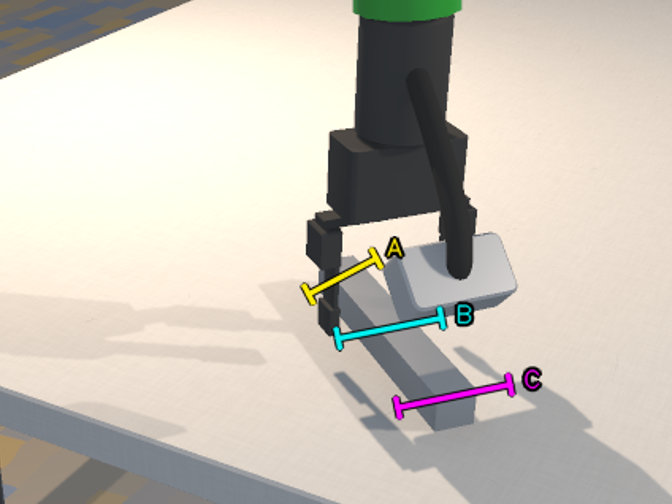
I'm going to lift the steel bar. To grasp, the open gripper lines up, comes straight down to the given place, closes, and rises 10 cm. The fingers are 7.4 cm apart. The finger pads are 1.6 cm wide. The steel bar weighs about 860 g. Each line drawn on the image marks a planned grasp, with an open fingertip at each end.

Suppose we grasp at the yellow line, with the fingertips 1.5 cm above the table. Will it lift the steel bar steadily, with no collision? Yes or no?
No
